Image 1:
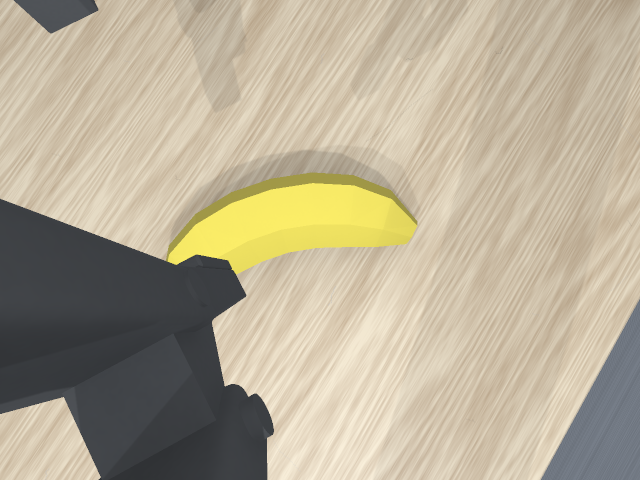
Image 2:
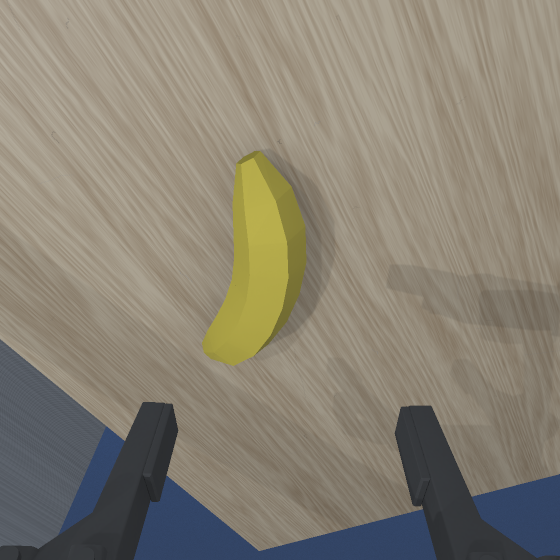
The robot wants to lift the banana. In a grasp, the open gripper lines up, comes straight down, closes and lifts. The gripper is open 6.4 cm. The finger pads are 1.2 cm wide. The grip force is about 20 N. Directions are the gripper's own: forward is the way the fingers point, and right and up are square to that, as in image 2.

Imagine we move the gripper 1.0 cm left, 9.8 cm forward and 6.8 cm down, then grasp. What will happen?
A finger hits the banana on the way in.
